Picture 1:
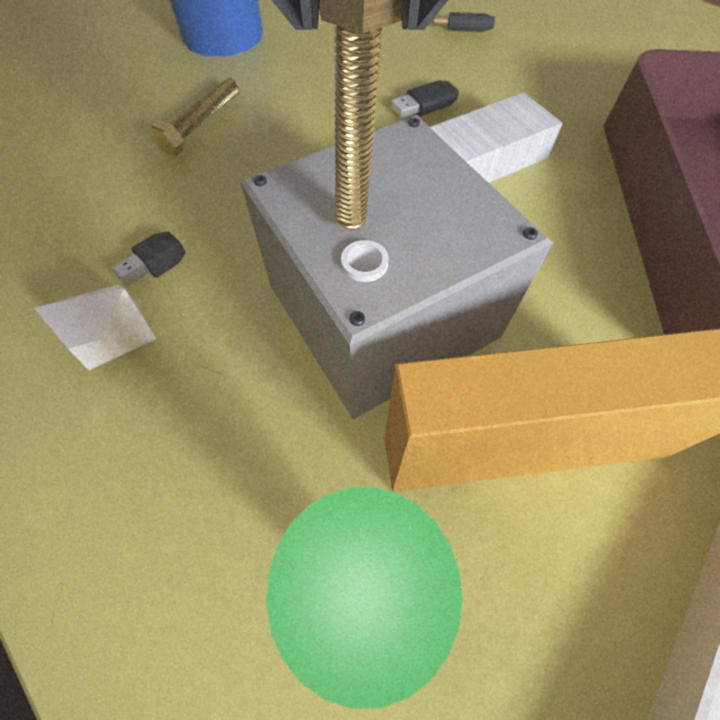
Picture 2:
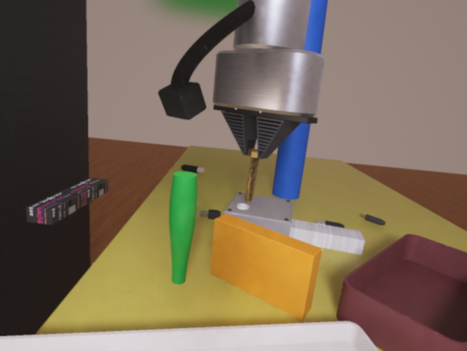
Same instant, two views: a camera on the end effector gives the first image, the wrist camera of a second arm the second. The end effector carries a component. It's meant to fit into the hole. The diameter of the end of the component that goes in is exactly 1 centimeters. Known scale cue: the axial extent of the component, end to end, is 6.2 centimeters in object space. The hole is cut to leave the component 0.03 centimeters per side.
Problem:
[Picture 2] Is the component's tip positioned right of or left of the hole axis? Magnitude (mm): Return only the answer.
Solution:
5.6 mm right
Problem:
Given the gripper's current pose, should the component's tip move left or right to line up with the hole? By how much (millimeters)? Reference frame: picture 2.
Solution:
5.6 mm left
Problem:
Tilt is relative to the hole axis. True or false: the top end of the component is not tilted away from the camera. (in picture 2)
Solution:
True
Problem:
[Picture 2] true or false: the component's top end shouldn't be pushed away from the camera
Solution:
false
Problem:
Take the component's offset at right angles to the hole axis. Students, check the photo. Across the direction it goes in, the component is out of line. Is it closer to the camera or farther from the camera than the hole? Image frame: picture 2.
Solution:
Farther
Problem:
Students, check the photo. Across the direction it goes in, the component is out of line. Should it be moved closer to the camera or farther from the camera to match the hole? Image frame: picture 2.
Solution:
Closer
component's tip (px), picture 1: (350, 218)
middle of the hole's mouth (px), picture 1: (364, 258)
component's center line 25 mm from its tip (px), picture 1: (353, 144)
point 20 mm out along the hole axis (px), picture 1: (365, 204)
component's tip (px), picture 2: (248, 200)
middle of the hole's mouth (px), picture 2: (243, 205)
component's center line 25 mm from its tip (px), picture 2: (251, 180)
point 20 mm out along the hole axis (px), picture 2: (245, 188)
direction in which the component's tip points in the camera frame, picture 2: [-0.14, 0.95, 0.28]
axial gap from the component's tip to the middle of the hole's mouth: 1.5 mm
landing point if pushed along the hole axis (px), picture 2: (248, 202)
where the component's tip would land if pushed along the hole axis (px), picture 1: (350, 221)
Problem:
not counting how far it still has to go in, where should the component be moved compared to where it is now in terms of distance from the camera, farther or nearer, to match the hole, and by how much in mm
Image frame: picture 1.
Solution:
nearer, 14.8 mm
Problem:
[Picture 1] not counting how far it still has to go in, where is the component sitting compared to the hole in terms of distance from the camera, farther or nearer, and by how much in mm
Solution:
farther, 14.8 mm
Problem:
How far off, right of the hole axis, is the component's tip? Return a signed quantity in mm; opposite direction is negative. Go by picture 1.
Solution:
-4.2
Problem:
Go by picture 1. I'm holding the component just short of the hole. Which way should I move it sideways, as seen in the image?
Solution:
Right.
